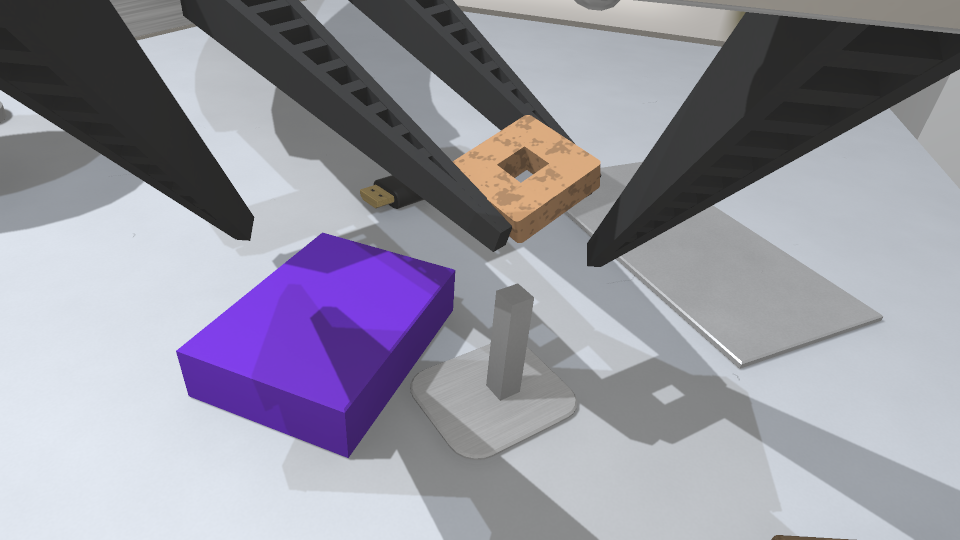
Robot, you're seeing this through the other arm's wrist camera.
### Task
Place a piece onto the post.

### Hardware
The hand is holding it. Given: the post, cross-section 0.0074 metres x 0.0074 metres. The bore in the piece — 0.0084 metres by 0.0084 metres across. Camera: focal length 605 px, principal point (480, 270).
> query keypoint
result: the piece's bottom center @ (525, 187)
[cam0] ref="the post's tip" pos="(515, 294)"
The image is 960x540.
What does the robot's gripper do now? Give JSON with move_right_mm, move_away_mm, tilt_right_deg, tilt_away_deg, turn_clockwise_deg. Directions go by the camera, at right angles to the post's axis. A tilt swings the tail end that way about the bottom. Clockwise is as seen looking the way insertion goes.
{"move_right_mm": 0.9, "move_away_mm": 2.9, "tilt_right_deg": 9, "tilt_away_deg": 19, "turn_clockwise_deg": 4}
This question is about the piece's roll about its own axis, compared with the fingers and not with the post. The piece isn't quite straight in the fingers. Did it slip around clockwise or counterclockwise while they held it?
It slipped around clockwise, 5 degrees.
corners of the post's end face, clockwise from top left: (496, 290), (517, 283), (534, 297), (512, 305)
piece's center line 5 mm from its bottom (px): (523, 172)
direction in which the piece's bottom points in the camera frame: [0.13, 0.60, 0.79]
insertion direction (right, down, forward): [-0.07, 0.82, 0.56]
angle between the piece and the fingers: 76 deg
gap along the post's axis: 33.2 mm
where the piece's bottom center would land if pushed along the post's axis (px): (511, 299)
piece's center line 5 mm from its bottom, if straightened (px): (527, 168)
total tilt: 21 deg
